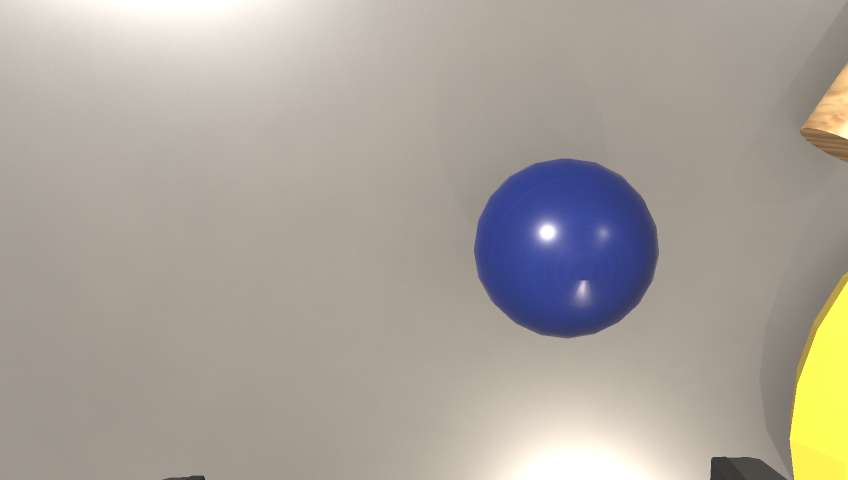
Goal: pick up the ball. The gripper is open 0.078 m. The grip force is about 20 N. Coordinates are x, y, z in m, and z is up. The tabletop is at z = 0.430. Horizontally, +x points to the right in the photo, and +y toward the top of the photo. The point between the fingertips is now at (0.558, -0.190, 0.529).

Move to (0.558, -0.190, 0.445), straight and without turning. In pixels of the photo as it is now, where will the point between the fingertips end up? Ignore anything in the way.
(446, 306)

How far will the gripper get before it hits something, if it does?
About 0.060 m
